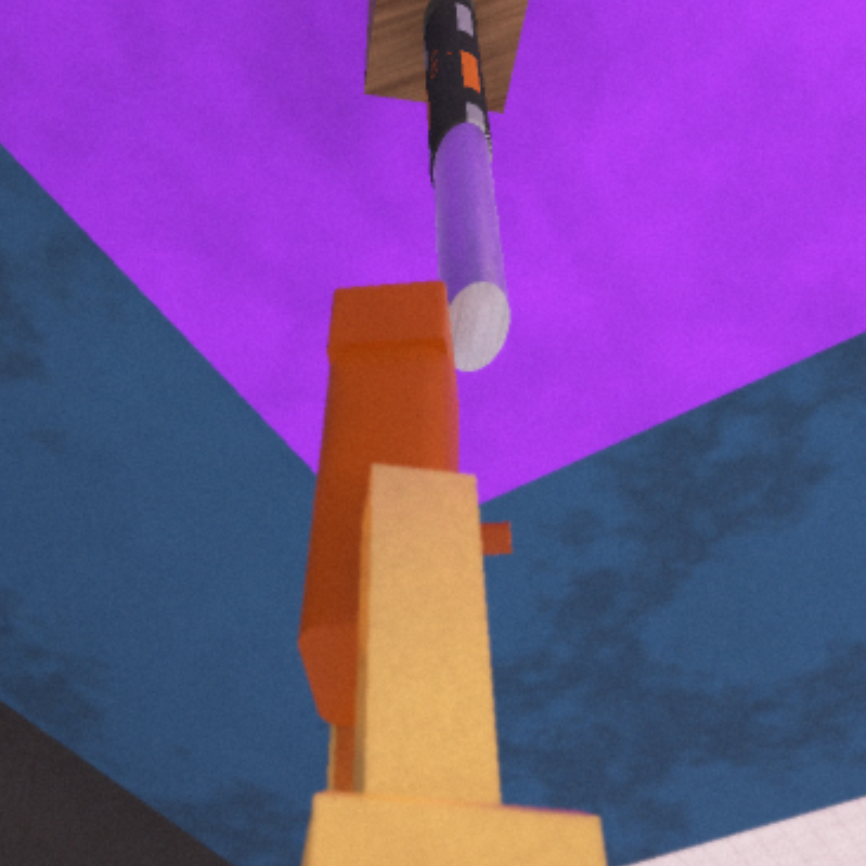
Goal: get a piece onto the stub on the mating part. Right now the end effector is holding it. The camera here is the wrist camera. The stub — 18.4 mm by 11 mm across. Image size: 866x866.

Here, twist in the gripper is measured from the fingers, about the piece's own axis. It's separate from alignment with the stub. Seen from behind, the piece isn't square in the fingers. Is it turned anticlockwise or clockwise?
anticlockwise
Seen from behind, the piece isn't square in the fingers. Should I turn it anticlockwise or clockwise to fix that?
clockwise
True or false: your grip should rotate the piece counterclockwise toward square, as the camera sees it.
False
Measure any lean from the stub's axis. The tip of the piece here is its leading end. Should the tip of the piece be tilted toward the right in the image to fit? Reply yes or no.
no
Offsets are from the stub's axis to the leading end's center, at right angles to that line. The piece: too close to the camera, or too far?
Too close
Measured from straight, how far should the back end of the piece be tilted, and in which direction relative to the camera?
3°, toward the camera
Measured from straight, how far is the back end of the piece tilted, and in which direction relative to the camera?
3°, away from the camera
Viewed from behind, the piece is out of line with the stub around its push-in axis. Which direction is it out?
Counterclockwise
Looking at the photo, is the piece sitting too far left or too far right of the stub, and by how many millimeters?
Too far left, 13 mm
